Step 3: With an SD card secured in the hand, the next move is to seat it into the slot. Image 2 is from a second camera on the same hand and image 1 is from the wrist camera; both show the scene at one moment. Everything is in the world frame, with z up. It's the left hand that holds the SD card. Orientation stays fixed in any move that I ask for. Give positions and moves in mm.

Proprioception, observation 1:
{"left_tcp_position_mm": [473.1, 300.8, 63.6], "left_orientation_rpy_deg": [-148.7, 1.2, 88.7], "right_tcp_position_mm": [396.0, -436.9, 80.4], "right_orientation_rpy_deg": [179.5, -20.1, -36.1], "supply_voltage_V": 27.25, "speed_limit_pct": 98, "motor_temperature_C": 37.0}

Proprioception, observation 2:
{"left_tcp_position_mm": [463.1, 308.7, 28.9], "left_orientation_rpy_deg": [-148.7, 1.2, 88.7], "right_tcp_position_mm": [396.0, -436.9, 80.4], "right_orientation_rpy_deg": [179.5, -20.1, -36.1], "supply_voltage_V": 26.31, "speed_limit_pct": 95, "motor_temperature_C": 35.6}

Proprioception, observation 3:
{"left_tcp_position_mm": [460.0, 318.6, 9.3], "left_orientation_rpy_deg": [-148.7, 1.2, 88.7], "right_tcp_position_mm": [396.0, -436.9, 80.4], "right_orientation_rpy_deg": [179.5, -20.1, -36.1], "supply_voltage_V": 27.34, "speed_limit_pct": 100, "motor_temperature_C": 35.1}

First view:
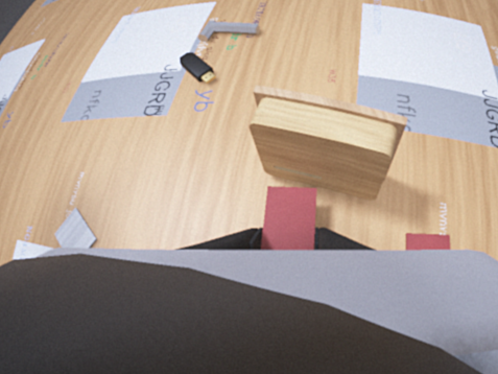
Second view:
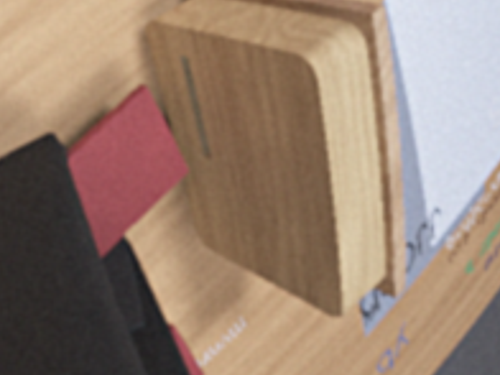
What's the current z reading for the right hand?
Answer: 80.4
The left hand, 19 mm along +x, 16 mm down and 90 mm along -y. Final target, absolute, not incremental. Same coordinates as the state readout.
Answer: [479.0, 228.6, -6.7]
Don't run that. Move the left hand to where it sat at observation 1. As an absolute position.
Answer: [473.1, 300.8, 63.6]
